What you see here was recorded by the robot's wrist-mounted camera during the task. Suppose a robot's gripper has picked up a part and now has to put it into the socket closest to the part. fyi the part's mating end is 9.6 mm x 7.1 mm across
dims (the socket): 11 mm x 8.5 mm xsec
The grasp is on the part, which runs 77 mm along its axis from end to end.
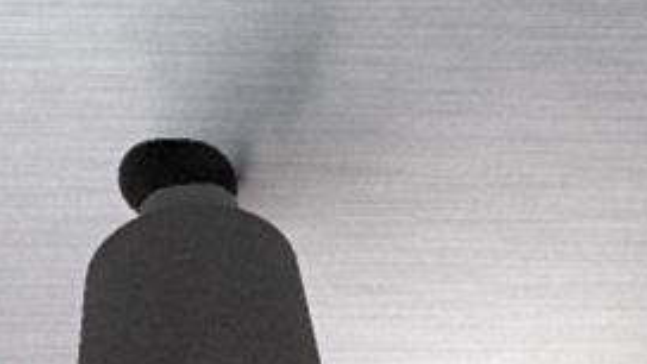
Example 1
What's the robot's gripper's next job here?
Swing the part's rear end 15° to the left, pivoting on its tip. Shift the part 2.0 mm to the left and 2.0 mm toward the top of the picture. Then push it straight in.
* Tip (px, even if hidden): [189, 217]
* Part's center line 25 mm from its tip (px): [197, 326]
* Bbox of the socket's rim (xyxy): [122, 142, 233, 221]
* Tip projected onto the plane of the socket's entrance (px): [200, 199]
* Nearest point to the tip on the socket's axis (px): [166, 199]
